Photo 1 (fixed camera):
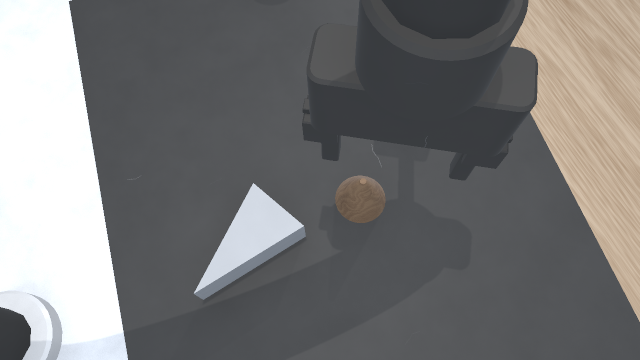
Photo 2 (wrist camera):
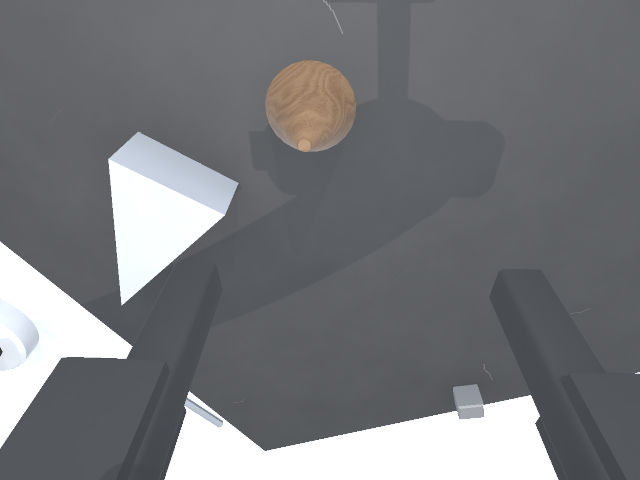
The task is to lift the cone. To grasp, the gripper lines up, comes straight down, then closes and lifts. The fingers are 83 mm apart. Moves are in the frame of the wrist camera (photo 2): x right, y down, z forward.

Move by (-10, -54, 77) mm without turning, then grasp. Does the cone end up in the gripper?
No

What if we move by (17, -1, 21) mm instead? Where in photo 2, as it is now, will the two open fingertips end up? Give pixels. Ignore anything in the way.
(280, 268) and (512, 273)

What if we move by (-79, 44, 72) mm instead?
(99, 353) and (265, 358)

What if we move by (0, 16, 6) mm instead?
(225, 325) and (484, 332)

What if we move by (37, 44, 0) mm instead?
(340, 420) and (615, 429)

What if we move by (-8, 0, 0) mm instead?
(193, 278) and (465, 284)

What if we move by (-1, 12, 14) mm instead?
(228, 310) and (471, 316)

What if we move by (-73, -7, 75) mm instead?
(114, 250) and (278, 253)

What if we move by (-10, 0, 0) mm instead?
(189, 278) and (461, 284)
